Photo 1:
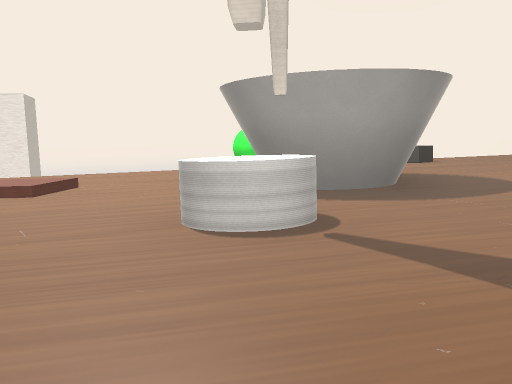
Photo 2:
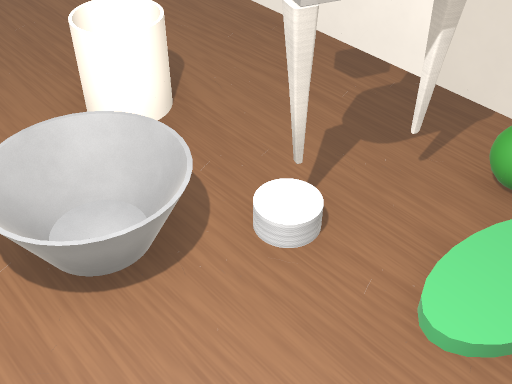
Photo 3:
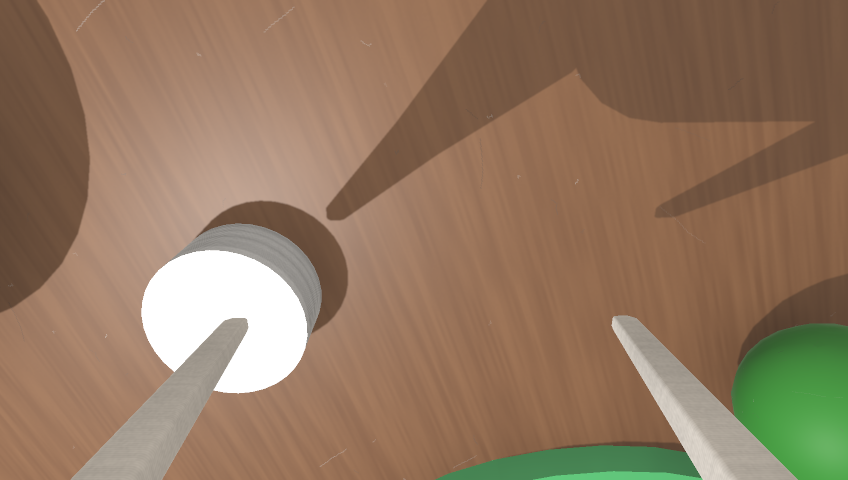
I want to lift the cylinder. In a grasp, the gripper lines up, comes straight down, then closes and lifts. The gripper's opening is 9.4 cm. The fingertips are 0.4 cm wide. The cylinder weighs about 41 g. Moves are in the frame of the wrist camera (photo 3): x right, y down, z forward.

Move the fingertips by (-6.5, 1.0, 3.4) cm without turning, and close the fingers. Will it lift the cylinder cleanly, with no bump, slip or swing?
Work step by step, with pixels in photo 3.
Open fingertips: (84, 335) and (372, 334)
Their height above the table: 1.6 cm
Way in: clear.
The fingers overlap it by 0.7 cm from their tips.
Width at the pads: 4.8 cm
Once gripped, the pads press on it about 15° from head-on.
Weight: about 41 g
Center of mass: (237, 307), 0.7 cm horizontally from the middle of where it's gripped
The pads can hold that.
Answer: Yes.

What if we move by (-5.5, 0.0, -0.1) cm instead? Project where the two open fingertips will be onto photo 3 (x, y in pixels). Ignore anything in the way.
(32, 324) and (398, 322)

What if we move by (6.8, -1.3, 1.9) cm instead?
(500, 270) and (820, 267)

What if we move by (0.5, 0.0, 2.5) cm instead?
(291, 310) and (597, 308)
